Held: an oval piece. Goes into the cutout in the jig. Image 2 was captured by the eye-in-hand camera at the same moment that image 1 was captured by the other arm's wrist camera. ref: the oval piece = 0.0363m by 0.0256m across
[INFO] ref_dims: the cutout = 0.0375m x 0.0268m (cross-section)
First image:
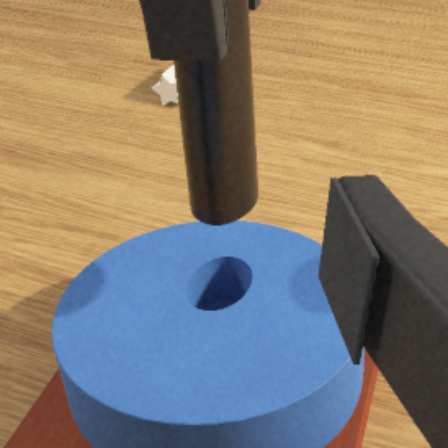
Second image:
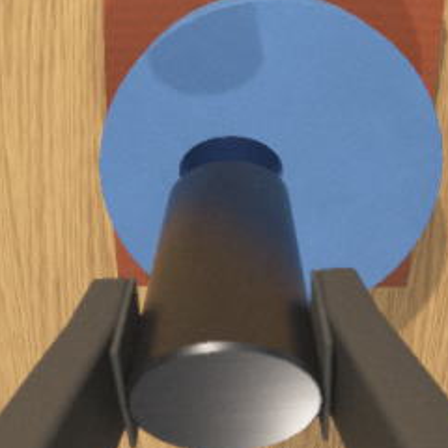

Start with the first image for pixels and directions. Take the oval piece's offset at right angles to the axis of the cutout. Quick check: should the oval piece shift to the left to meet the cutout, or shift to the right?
It should shift to the left.
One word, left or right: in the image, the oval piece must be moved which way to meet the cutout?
left
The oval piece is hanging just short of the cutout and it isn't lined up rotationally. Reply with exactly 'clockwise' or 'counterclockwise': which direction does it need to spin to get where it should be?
clockwise
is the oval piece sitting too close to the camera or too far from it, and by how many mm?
too close to the camera, 1.6 mm
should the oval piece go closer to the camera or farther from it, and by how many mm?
farther from the camera, 1.6 mm
